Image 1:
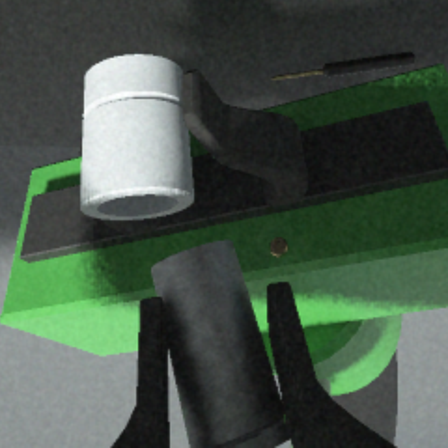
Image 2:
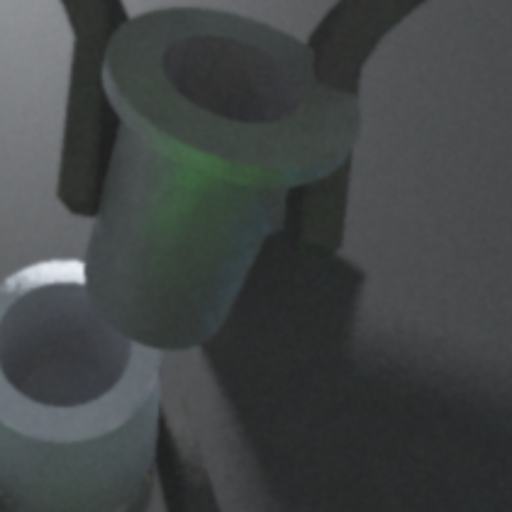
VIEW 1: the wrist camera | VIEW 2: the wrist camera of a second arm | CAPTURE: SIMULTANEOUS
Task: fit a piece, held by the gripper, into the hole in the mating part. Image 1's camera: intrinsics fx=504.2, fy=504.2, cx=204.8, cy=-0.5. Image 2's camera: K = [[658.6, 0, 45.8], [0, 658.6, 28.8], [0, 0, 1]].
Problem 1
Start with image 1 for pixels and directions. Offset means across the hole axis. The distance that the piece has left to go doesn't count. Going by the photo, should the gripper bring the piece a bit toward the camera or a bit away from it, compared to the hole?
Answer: A bit away from the camera, 3.1 mm.
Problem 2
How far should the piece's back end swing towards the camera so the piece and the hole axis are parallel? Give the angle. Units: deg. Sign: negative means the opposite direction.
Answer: -1
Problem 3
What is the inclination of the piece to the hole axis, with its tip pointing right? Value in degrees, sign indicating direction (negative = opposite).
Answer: -11
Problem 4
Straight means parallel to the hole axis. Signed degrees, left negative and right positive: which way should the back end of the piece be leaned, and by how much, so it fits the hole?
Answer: -11°
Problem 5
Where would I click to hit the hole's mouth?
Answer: (138, 206)
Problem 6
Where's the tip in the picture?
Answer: (192, 256)
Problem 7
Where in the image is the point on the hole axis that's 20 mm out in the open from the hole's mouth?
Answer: (140, 317)
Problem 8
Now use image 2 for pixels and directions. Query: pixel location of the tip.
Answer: (155, 280)
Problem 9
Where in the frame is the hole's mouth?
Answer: (63, 338)
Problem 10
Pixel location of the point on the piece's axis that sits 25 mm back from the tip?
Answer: (216, 114)
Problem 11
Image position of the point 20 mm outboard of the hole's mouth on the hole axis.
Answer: (56, 224)
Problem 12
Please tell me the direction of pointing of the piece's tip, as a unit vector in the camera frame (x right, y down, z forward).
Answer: [-0.14, 0.82, 0.55]
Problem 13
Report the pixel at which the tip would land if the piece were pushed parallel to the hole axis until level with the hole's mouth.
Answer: (152, 340)
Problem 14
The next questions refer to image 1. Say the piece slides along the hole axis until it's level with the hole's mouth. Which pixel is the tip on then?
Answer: (187, 197)
